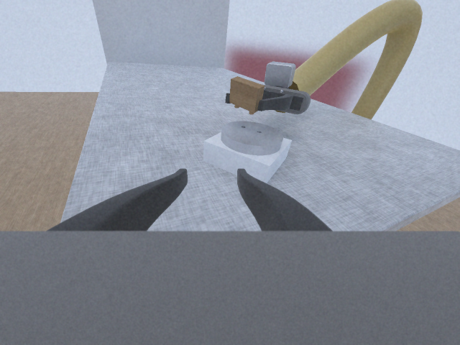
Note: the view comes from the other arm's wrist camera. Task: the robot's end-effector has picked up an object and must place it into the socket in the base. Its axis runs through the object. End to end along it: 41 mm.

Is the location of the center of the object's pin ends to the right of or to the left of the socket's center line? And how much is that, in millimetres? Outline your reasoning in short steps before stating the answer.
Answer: Bottom at [243, 110], socket at [251, 129]
Gap along the axis ≈ 24.9 mm
Pushed straight in, it lands at [241, 126]
Its miss has a component of 10.2 px left
Scale that way ≈ 0.65 px/mm
Offset = 10.2 / 0.65 = 15.7 mm
Answer: left, 15.7 mm
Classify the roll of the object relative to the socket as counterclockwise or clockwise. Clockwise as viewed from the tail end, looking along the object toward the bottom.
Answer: clockwise
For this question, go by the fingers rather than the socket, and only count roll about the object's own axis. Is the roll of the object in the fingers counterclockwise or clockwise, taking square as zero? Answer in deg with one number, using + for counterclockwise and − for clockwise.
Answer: -9
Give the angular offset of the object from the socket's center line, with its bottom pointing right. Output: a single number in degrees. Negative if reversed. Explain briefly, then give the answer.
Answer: Bottom at [243, 110]
30 mm back along its center line: [246, 90]
If it were straight, that would be at [247, 88]
The difference has a component of 0.7 px left
At about 0.72 px/mm, that's 0.7 / 0.72 = 1.0 mm
Its tail end leans asin(1.0 / 30) = 2° that way, so its bottom points right
Answer: 2
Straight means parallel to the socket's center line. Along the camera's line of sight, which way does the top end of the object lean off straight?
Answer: Toward the camera
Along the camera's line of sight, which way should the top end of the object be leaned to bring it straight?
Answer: Away from the camera
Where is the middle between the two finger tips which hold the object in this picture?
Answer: [242, 102]
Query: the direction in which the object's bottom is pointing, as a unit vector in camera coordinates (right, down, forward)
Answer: [-0.03, 0.69, 0.72]
